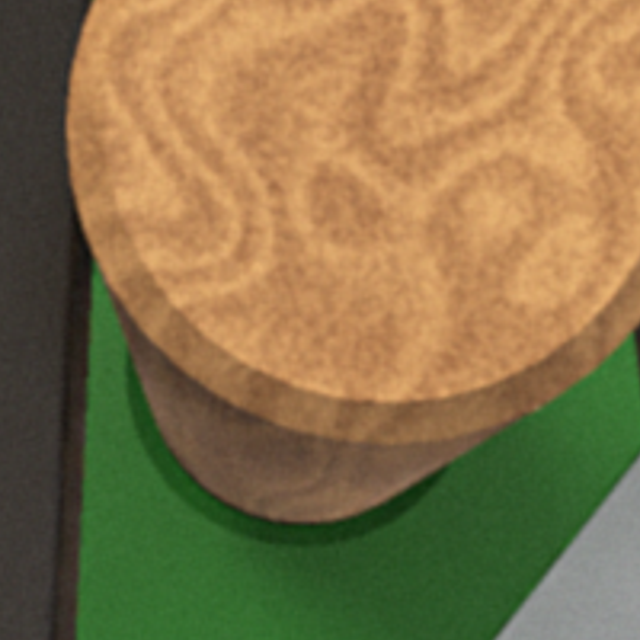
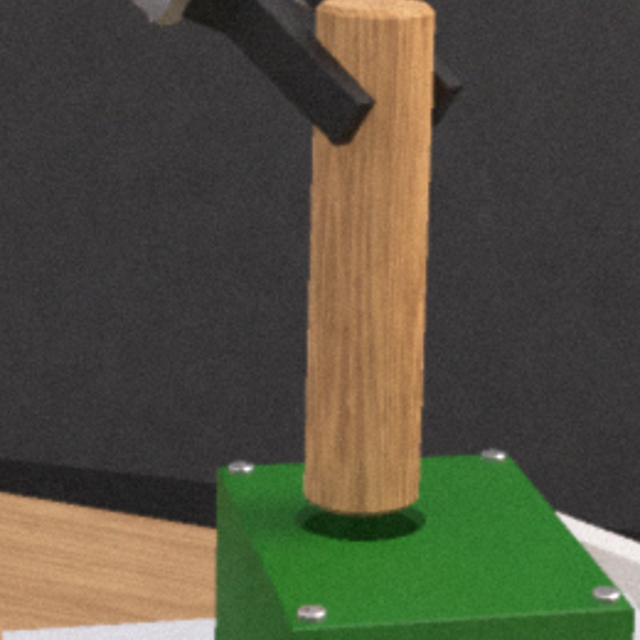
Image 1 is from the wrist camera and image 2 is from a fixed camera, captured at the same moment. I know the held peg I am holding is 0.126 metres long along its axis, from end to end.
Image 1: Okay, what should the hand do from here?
It's lined up and straight, so push it straight in.
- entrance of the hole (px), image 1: (301, 368)
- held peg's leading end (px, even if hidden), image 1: (302, 364)
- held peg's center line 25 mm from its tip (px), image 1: (311, 337)
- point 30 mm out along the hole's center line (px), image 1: (311, 339)
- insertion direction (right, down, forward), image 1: [0.00, 0.18, 0.98]
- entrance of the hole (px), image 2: (360, 518)
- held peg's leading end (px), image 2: (361, 499)
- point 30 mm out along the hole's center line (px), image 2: (363, 403)
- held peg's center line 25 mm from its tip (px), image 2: (364, 403)
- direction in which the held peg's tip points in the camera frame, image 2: [-0.04, 0.99, 0.16]
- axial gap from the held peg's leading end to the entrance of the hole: 5.1 mm
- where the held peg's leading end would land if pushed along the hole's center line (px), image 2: (360, 518)
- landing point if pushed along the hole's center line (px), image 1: (301, 368)
